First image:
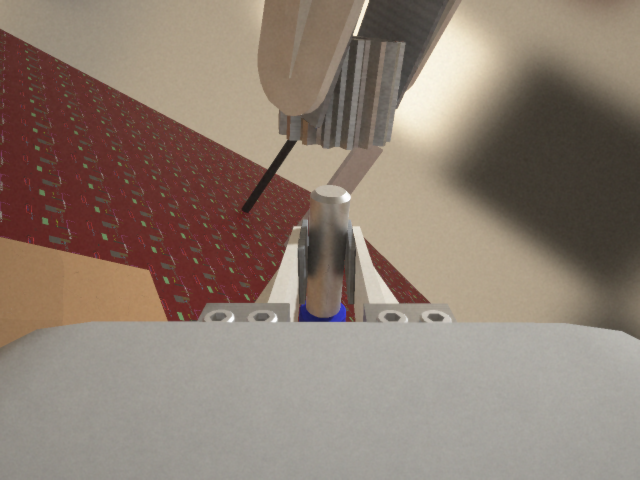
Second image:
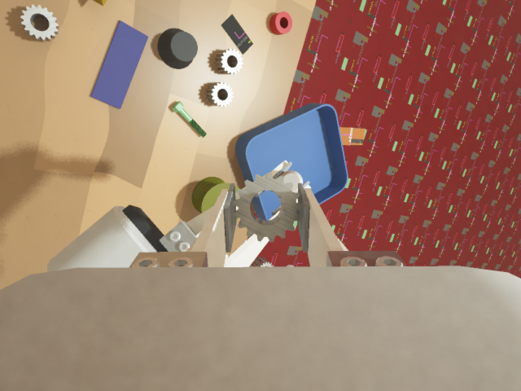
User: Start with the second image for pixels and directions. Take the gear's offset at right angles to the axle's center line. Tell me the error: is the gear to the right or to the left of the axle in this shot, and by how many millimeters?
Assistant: To the left, 14.5 millimeters

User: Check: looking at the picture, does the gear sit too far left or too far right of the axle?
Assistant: Too far left

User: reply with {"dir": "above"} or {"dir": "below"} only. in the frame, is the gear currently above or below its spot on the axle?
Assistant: {"dir": "below"}

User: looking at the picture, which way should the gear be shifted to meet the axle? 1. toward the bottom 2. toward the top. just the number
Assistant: 2

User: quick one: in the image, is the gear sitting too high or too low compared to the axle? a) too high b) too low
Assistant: b

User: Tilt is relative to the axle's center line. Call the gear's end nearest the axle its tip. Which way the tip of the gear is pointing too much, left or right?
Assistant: It points too much to the left.

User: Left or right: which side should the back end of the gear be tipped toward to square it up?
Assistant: Left

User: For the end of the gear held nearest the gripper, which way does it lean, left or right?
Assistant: right
